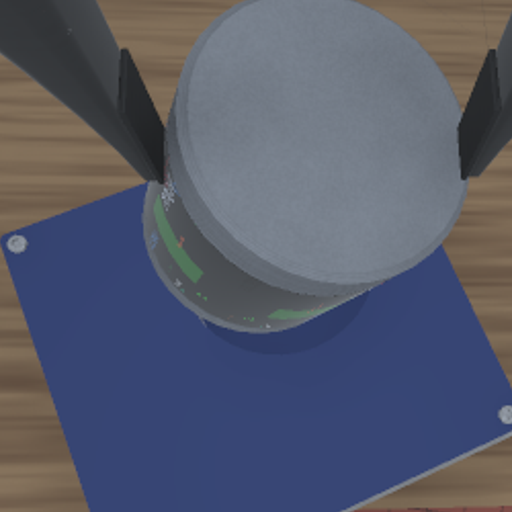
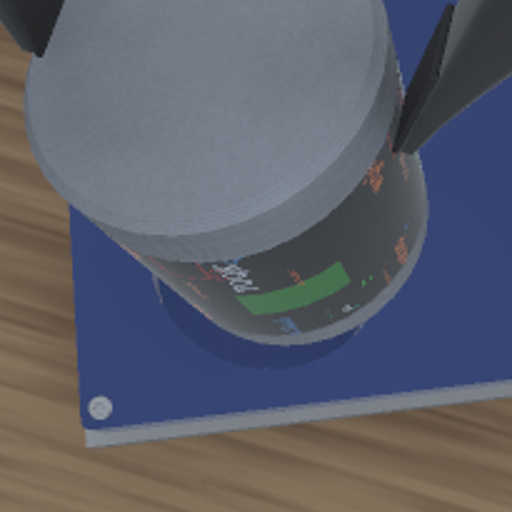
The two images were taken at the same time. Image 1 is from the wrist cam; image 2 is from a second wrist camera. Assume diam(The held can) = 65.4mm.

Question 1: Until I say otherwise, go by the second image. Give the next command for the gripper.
Swing the held can's top 17.9 deg right and 7.1 deg toward the bottom of the picture, pivoting on its bottom. Shift the held can 5.0 mm left. Then guide it straight in.
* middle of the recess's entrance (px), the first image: (278, 258)
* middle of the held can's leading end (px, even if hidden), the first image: (254, 227)
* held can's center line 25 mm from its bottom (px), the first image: (276, 201)
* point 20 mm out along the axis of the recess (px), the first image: (274, 240)
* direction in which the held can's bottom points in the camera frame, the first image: [-0.39, 0.20, 0.90]
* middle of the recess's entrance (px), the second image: (270, 248)
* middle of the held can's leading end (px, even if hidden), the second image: (296, 218)
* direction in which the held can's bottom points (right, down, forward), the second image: [0.24, 0.37, 0.90]
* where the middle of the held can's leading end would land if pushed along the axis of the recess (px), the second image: (287, 251)
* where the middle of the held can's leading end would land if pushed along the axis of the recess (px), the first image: (264, 259)
